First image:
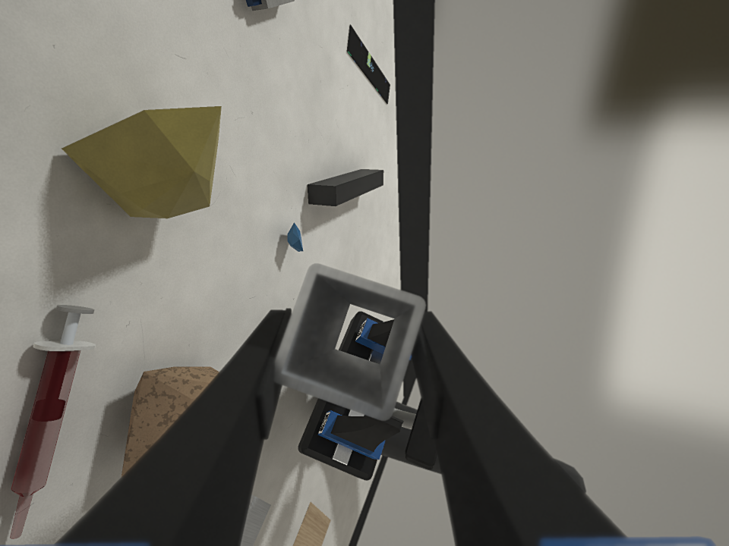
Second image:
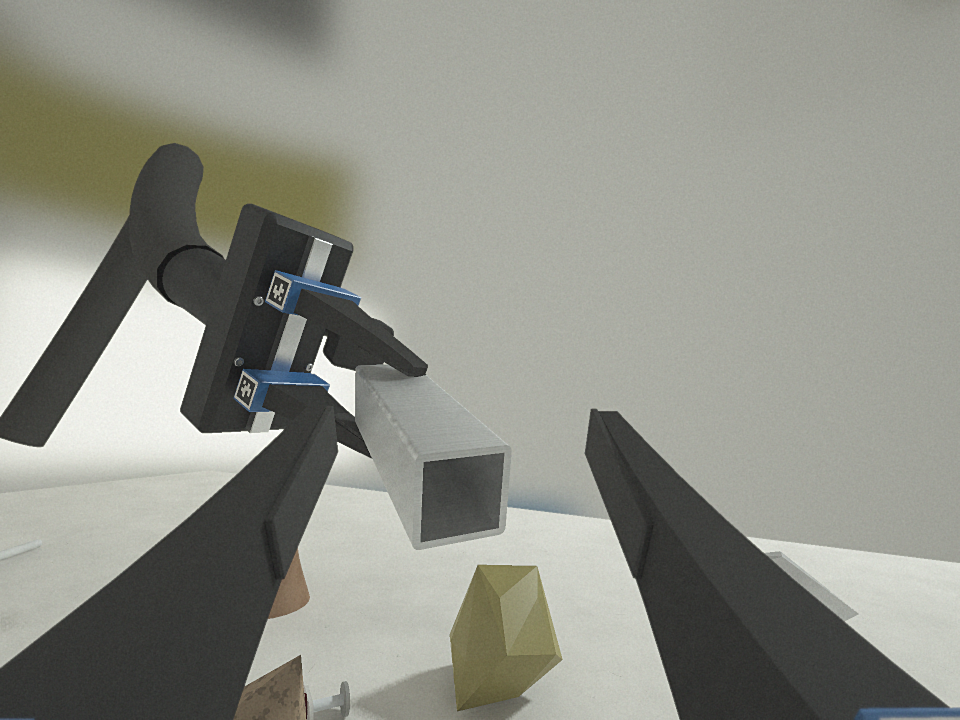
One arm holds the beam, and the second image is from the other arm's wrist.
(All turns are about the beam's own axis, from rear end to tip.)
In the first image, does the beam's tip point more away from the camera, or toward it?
away

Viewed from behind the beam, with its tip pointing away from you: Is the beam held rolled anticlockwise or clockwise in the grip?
clockwise

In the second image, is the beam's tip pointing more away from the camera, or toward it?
toward
